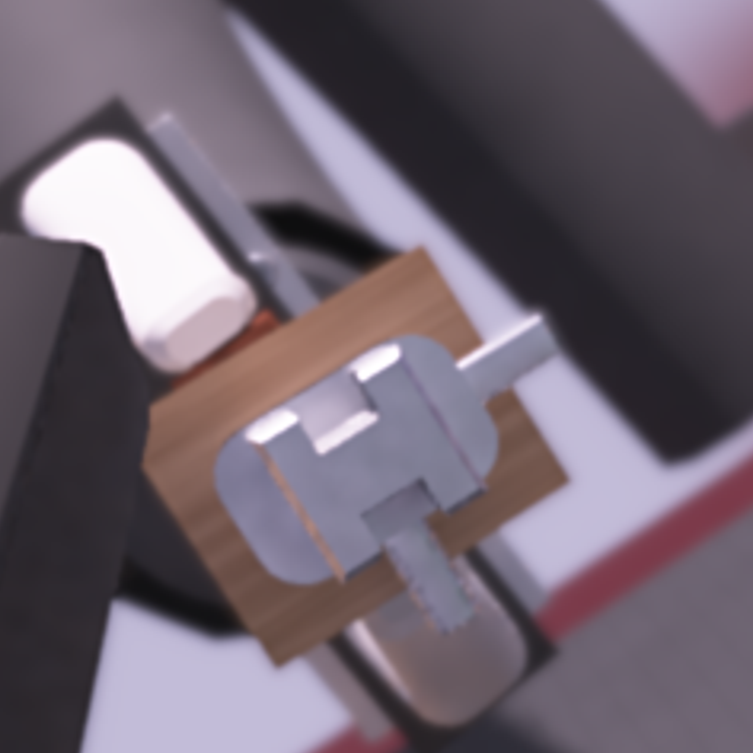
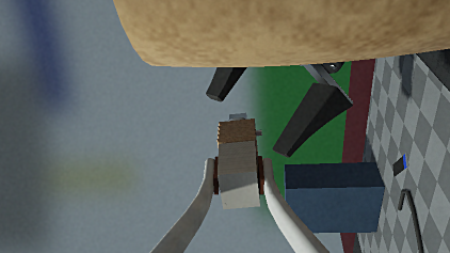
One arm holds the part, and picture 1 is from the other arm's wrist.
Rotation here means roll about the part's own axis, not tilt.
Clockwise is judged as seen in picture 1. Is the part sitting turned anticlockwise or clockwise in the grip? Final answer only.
Clockwise
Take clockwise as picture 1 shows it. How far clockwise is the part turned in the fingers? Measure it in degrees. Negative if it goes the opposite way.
6
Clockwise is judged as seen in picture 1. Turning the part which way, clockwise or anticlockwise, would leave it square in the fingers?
Anticlockwise
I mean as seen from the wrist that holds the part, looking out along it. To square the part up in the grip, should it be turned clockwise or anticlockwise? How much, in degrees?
Clockwise, 6 degrees
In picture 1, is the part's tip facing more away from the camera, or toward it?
Toward
